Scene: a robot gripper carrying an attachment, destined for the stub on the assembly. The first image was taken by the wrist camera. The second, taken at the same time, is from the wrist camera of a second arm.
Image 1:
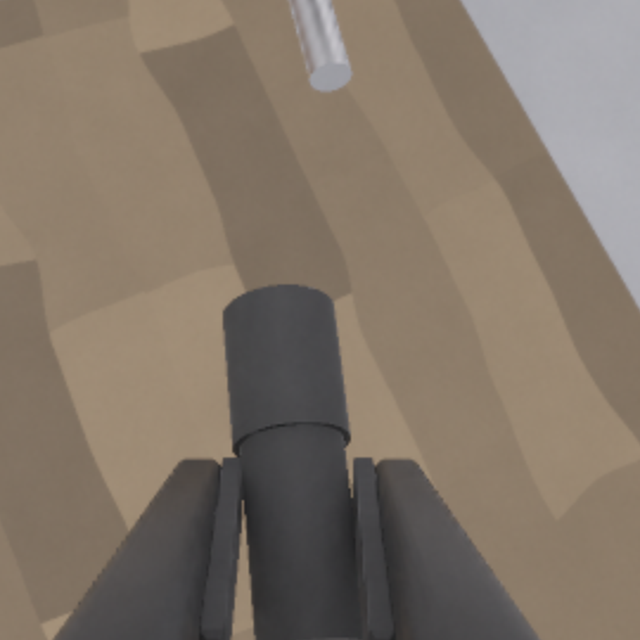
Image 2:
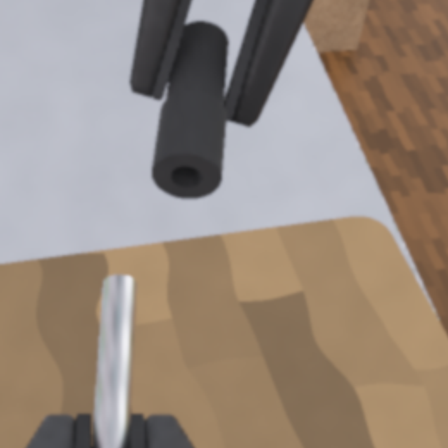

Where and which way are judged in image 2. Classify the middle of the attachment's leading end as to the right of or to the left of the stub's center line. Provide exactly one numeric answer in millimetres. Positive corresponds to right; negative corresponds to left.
10
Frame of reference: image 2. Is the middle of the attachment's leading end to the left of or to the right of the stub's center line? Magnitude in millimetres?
Right, 10 mm
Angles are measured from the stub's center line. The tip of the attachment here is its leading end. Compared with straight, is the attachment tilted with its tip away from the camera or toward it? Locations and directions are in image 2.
It's tilted with its tip toward the camera.
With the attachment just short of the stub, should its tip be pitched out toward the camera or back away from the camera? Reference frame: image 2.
Back away from the camera
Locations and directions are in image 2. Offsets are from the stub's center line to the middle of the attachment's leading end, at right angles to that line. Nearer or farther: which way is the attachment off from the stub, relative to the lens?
Farther
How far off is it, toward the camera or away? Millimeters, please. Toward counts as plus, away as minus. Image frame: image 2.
-8 mm
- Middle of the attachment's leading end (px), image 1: (278, 309)
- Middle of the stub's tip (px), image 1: (330, 77)
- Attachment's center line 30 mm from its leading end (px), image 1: (306, 591)
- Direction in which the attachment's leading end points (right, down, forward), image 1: [-0.11, -0.84, 0.53]
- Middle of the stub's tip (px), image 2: (120, 283)
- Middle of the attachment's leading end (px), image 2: (186, 177)
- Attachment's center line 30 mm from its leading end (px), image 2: (199, 61)
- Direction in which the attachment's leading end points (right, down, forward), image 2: [-0.14, 0.73, -0.67]
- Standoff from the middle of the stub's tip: 26 mm
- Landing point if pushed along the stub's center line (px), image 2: (184, 312)
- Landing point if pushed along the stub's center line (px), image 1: (238, 124)
